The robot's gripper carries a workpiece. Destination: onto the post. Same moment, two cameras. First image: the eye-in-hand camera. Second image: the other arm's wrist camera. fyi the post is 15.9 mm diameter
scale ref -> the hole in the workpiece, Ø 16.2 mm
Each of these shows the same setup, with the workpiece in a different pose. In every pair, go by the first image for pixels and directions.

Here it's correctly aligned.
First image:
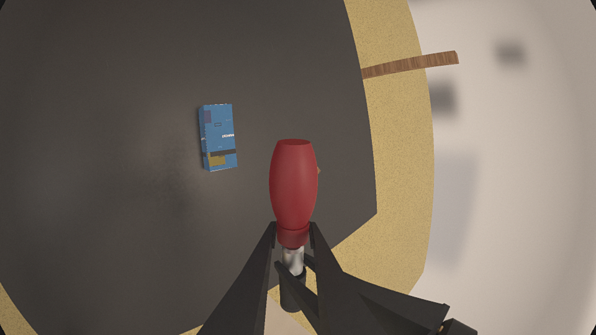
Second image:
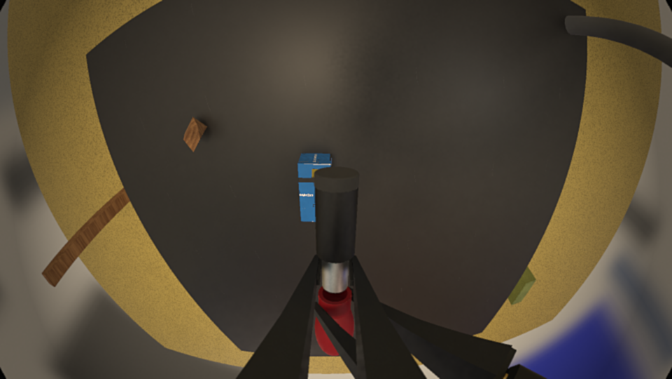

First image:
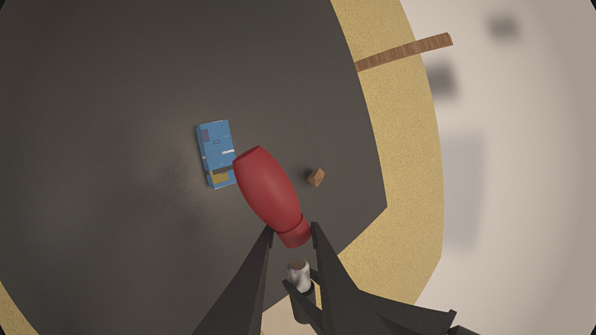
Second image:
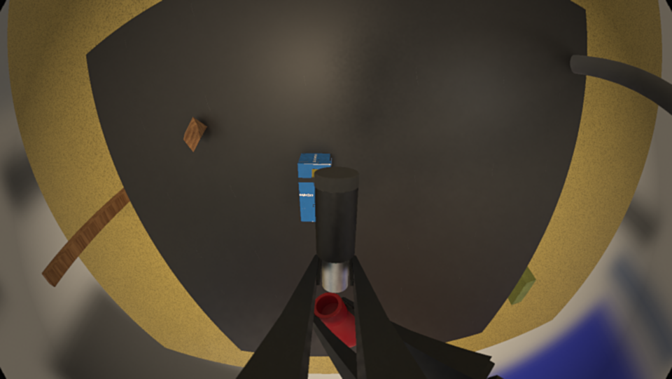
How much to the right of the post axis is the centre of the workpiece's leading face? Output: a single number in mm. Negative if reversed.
2.9

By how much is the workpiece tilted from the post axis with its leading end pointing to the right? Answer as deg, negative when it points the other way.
21.2

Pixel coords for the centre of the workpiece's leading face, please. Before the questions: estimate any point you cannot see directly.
(298, 237)

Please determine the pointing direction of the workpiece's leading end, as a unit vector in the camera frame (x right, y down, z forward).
[0.45, 0.84, 0.31]

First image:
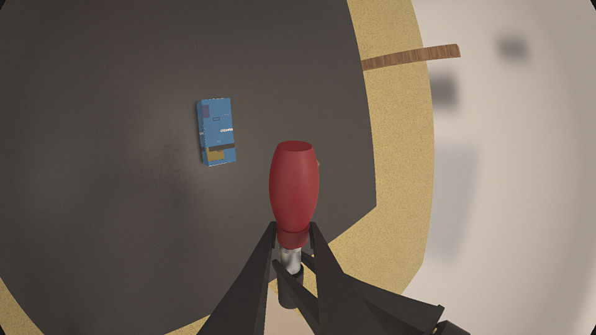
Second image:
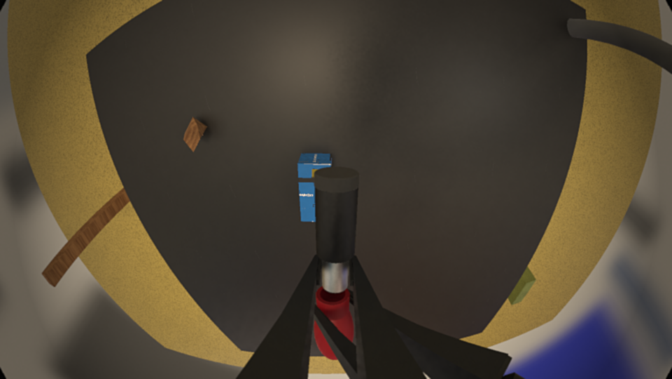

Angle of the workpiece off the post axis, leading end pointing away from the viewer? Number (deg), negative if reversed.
3.5

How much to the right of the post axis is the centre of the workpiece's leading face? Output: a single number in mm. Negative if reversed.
1.8

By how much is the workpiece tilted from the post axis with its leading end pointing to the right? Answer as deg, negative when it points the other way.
-0.5

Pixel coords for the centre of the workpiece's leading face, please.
(292, 238)

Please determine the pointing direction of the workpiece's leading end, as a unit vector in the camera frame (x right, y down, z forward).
[-0.03, 0.91, 0.41]

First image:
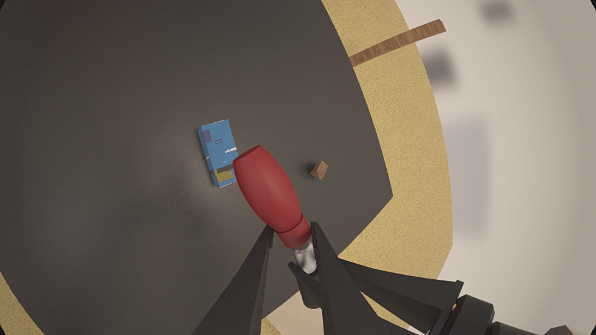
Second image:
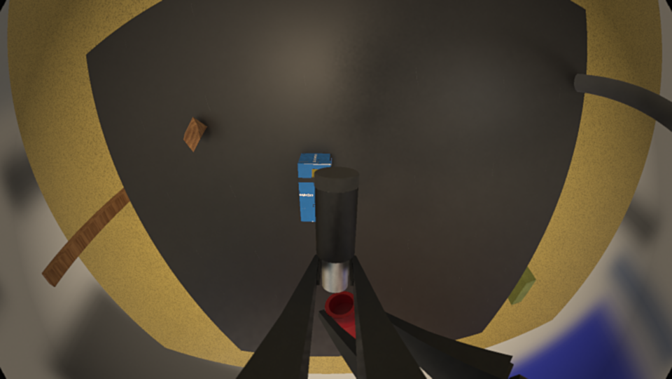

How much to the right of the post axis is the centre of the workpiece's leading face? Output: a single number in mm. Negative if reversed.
-1.1

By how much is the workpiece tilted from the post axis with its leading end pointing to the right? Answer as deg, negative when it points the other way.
16.4

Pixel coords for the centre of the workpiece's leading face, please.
(298, 237)

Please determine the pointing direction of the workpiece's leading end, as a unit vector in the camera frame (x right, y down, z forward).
[0.45, 0.84, 0.30]

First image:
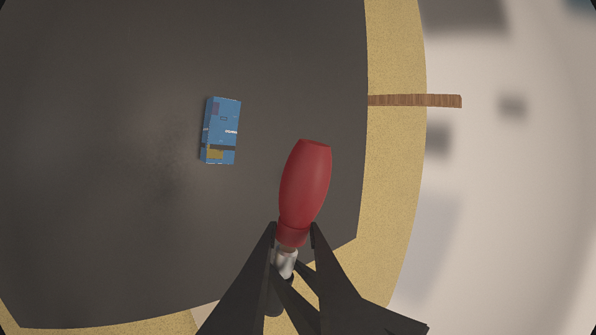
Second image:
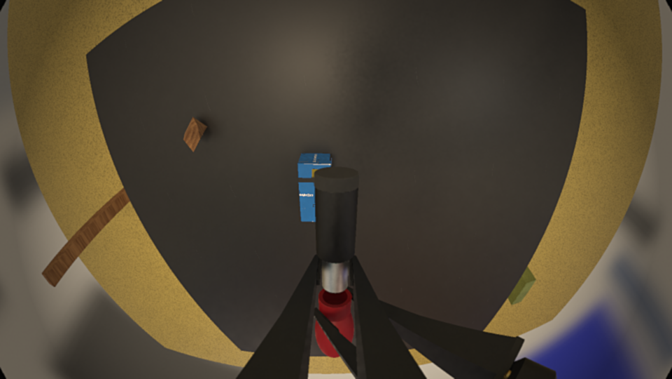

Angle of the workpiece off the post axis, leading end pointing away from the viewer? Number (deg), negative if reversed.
0.1

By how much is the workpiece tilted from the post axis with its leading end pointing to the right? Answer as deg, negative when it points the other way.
-0.1

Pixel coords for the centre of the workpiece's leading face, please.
(290, 238)

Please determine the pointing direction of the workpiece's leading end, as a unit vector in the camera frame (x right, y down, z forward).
[-0.23, 0.94, 0.24]

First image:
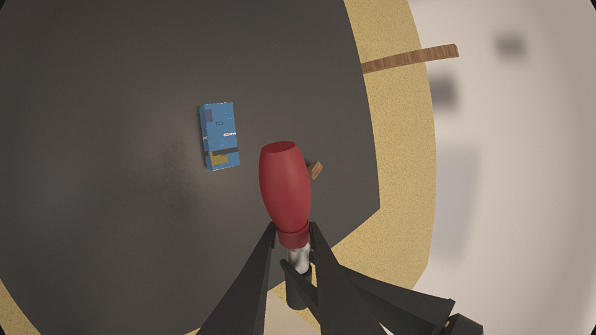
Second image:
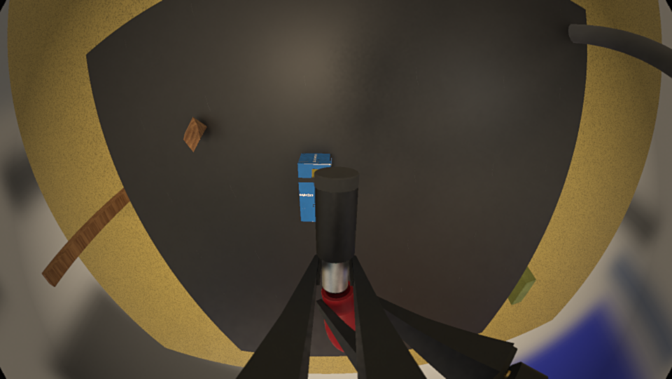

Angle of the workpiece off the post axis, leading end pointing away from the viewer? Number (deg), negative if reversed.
5.0

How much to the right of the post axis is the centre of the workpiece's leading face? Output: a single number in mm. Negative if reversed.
-2.4

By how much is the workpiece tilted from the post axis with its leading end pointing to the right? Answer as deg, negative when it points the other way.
7.0

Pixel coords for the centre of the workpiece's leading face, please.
(294, 238)

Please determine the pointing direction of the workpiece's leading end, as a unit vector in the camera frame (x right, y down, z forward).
[0.12, 0.90, 0.41]
